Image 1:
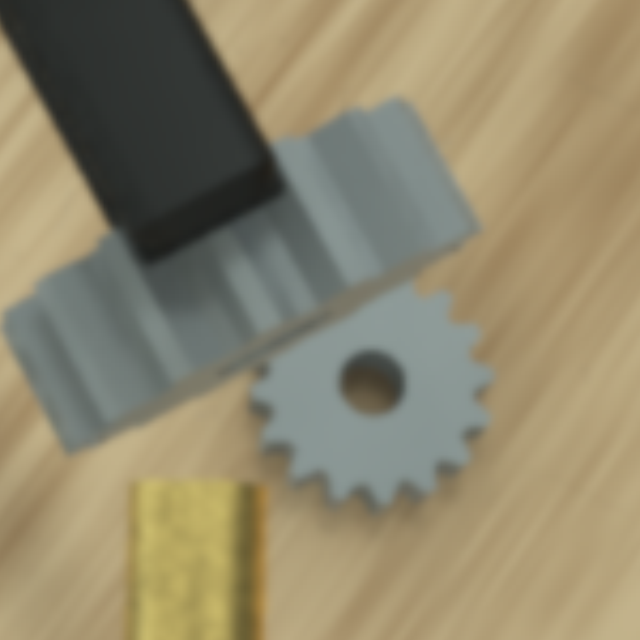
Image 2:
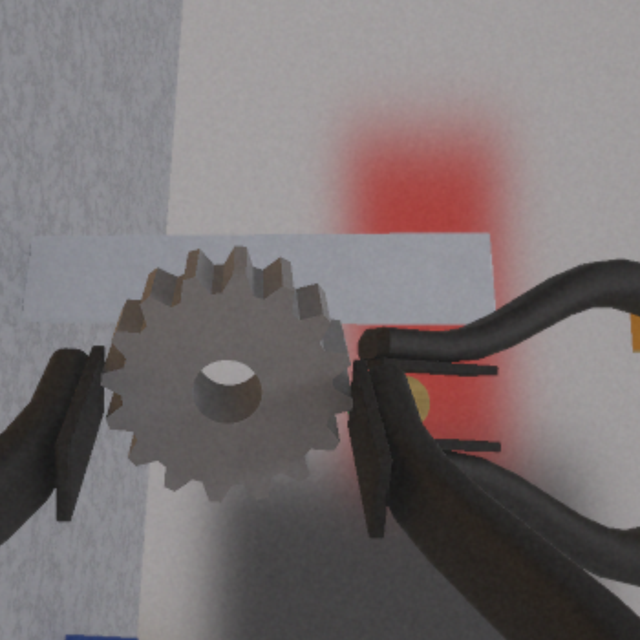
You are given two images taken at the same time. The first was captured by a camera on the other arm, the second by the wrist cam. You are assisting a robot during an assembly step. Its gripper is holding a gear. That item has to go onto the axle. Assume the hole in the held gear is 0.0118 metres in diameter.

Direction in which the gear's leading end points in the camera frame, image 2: [0.01, -0.25, 0.97]
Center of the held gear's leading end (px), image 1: [275, 343]
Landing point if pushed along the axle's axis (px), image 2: [234, 360]
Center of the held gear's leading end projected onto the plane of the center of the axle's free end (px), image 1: [271, 520]
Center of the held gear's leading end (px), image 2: [229, 355]

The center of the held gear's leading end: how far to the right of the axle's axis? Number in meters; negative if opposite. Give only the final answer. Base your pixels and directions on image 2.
-0.0330

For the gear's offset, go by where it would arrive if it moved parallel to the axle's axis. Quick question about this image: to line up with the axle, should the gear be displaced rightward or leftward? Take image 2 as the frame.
It should be displaced rightward.
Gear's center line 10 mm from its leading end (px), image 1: [222, 247]

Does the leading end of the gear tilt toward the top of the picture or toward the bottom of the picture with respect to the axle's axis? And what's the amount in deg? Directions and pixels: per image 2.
30.2 deg up
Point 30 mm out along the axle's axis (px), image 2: [424, 399]
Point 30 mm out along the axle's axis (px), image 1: [209, 91]

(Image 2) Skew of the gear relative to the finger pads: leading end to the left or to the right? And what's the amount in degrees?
0.0 deg
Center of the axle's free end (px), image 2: [403, 401]

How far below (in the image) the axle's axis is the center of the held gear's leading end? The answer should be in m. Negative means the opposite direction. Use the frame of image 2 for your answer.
-0.0080

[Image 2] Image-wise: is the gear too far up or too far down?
Too far up

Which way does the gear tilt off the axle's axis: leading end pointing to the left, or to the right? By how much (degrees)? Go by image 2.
2.1 deg left
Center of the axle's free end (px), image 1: [198, 485]
